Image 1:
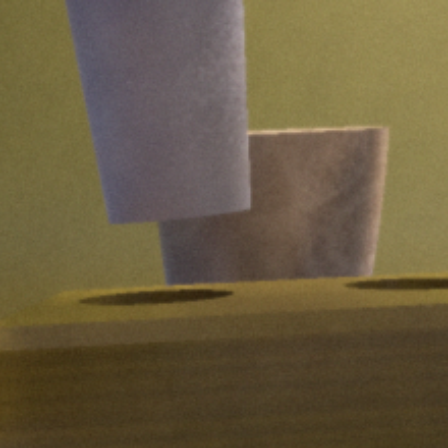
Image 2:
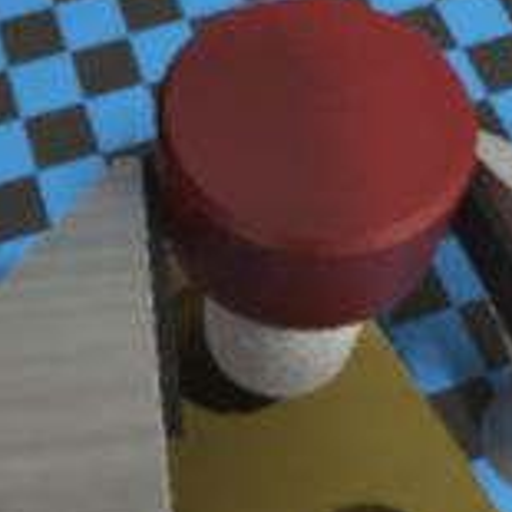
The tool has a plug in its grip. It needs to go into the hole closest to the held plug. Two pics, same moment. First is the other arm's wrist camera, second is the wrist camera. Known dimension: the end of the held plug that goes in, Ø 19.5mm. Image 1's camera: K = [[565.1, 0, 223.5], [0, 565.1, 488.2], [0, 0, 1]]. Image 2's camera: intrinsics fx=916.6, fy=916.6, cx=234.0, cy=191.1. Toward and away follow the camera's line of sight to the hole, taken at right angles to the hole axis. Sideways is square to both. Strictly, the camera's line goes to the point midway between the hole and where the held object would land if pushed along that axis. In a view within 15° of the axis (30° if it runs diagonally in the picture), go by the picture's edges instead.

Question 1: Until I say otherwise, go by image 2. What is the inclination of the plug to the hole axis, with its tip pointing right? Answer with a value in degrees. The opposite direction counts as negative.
5.8
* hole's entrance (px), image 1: (157, 296)
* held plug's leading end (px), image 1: (180, 214)
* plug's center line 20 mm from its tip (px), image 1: (156, 18)
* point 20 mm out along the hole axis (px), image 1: (141, 115)
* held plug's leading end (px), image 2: (279, 325)
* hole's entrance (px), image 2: (230, 341)
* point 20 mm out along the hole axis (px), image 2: (252, 274)
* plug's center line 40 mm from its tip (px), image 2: (312, 137)
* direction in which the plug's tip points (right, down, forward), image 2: [-0.03, 0.53, 0.85]
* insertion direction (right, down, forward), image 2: [-0.13, 0.52, 0.84]
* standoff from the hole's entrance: 10 mm
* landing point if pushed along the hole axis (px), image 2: (266, 354)
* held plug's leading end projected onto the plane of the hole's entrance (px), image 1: (185, 292)

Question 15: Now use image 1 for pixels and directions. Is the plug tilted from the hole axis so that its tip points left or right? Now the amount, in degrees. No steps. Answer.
right, 3.4°

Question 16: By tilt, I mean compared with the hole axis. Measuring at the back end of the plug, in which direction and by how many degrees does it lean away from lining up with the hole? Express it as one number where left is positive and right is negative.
+3.4°
